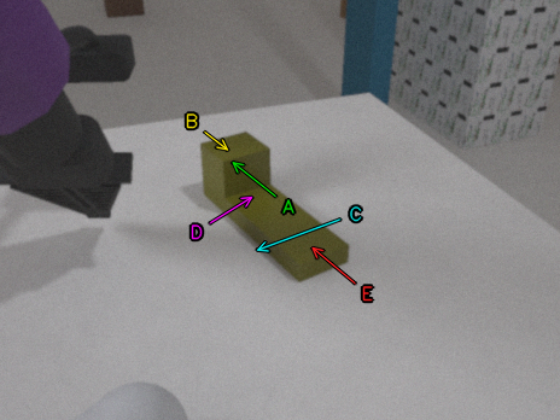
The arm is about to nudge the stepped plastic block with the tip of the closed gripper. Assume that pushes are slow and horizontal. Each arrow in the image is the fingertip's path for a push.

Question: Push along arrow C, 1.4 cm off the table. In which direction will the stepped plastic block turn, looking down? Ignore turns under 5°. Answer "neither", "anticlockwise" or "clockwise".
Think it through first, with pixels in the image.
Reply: The push goes from (340, 219) to (257, 249).
In the image, it goes mostly left.
The center of mass is at (257, 197).
The push's line passes below the center of mass.
Pushing left, below the center of mass, turns it clockwise.
Answer: clockwise
